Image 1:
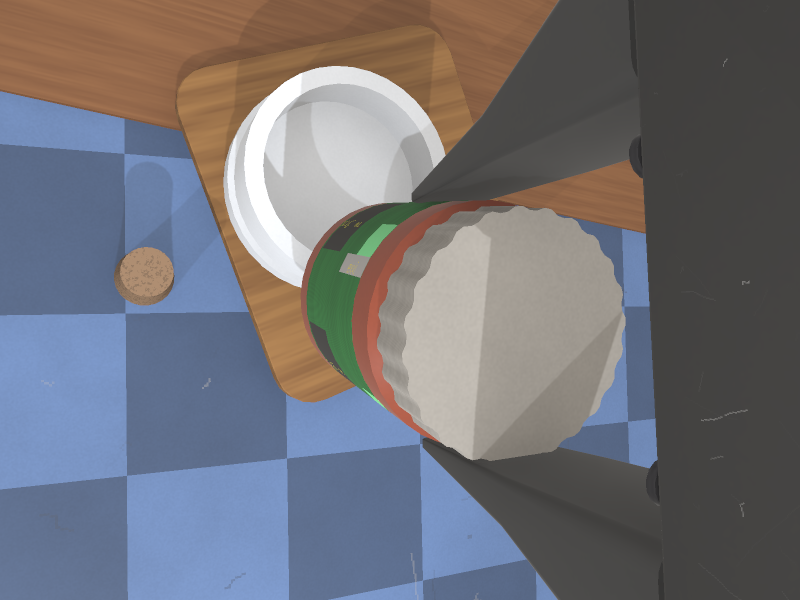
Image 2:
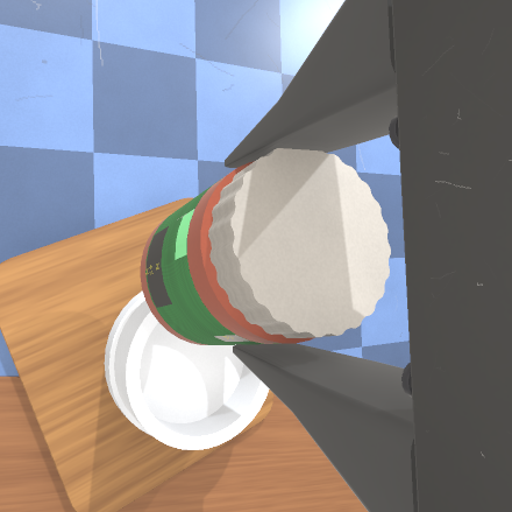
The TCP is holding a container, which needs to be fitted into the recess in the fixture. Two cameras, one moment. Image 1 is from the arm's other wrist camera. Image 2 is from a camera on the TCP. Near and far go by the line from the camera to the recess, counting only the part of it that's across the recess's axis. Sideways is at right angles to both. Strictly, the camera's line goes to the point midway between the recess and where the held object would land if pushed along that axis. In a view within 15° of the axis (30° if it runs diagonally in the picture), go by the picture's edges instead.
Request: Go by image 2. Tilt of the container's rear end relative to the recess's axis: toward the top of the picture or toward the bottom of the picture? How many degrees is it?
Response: up, 9 deg
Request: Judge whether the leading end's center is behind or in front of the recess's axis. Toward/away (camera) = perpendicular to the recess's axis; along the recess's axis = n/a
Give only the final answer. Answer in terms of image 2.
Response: in front
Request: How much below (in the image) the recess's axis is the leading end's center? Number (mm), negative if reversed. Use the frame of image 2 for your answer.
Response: -33.0
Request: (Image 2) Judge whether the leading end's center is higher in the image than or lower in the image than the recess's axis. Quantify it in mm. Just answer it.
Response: higher, 33.0 mm
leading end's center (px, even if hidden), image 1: (387, 294)
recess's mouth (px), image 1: (353, 173)
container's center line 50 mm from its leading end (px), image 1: (476, 323)
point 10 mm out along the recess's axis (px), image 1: (365, 165)
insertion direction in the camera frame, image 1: [-0.40, 0.04, 0.92]
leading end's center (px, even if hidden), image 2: (205, 275)
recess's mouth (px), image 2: (205, 366)
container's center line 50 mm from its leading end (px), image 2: (279, 250)
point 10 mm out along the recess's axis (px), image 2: (216, 371)
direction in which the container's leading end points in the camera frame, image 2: [-0.44, 0.20, 0.88]
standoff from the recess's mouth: 12.4 mm
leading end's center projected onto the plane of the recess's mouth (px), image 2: (191, 274)
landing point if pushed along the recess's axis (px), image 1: (371, 296)
